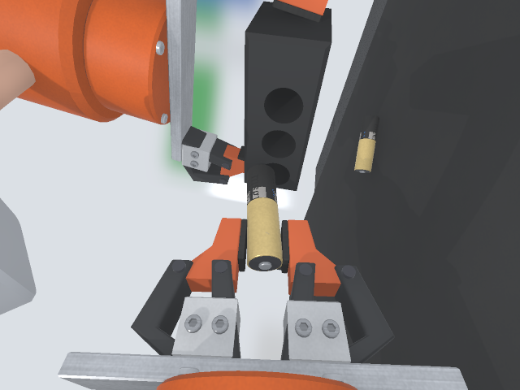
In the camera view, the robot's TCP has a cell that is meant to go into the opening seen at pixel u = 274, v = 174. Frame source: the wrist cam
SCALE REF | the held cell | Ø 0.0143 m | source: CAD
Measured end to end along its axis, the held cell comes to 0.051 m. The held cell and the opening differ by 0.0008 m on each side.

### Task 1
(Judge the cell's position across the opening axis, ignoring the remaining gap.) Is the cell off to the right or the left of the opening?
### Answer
It's off to the left.
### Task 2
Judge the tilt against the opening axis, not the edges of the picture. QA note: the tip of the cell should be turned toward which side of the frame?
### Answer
Right
